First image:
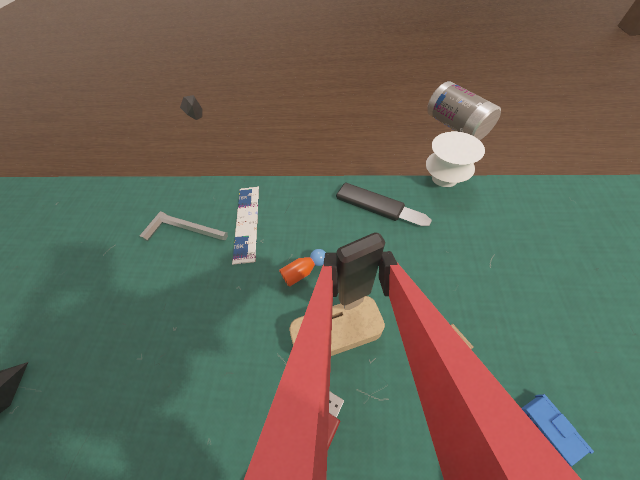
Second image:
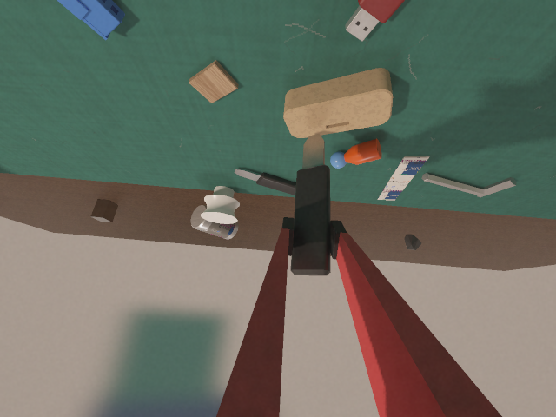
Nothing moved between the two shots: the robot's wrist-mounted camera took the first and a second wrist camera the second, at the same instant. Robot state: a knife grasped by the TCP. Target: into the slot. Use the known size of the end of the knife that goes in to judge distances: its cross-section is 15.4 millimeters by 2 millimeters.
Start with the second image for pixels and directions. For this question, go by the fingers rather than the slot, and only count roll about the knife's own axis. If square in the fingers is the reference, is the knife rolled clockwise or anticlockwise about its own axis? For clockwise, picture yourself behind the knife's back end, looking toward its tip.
Anticlockwise

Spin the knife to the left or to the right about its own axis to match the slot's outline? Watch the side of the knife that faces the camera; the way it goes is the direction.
Right

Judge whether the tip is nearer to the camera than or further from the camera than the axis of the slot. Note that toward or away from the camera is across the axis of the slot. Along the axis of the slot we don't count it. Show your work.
The second image: tip at (314, 135), slot at (337, 125)
The first image: tip at (353, 307), slot at (332, 316)
Let g be the gap along the axis, d the offset away from the second image's camera, and s the offset to the right in the second image
s ≈ -16.8 mm
In the second image it looks 5.1 mm out along the axis: 0.76 g + 0.65 d + 0.04 s = 5.1
In the first image it looks 5.1 mm out along the axis: 0.29 g + 0.96 d - 0.03 s = 5.1
Solving: g = 4.7 mm, d = 3.4 mm
Answer: Further

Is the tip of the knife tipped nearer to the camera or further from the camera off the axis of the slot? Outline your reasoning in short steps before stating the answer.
Tip at (314, 135)
50 mm back along its center line: (312, 194)
If it were straight, that would be at (312, 195)
The difference has a component of 1.7 px nearer to the camera
At about 0.65 px/mm, that's 1.7 / 0.65 = 2.6 mm
Its back end leans asin(2.6 / 50) = 3° that way, so its tip points further from the camera
Answer: Further

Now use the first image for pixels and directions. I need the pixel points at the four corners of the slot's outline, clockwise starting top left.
(322, 318), (341, 311), (343, 315), (323, 321)

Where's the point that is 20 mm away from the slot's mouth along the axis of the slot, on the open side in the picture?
(331, 308)

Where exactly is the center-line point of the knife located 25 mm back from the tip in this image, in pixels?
(354, 297)

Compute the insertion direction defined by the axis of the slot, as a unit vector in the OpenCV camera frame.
[0.08, 0.54, 0.84]

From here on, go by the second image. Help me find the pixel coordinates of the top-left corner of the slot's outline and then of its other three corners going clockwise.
(325, 126), (349, 122), (349, 124), (326, 128)

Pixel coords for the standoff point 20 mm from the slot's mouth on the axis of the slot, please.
(337, 148)

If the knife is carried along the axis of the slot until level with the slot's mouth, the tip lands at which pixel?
(314, 129)

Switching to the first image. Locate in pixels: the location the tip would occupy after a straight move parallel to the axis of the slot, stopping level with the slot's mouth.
(353, 309)
